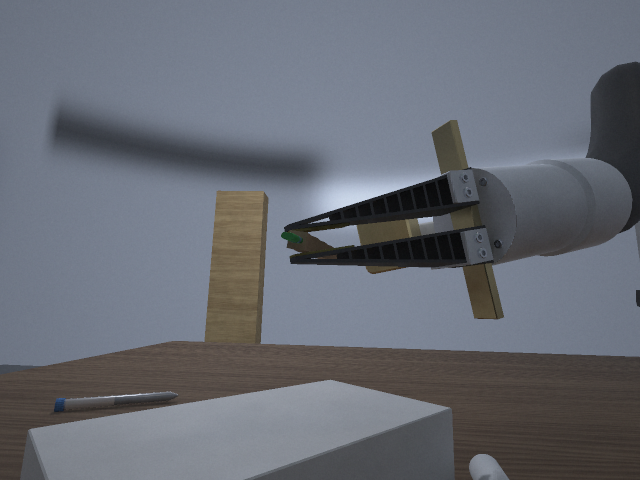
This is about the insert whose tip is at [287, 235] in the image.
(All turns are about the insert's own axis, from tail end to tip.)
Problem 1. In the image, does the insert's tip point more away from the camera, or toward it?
Toward

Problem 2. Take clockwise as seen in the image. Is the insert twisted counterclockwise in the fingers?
No

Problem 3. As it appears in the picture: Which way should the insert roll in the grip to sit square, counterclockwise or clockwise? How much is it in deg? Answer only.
19 degrees counterclockwise

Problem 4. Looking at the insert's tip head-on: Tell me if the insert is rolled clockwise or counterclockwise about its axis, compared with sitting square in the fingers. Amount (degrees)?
19 degrees clockwise

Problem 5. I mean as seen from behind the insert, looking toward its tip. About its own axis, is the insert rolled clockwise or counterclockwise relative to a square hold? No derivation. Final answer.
Counterclockwise
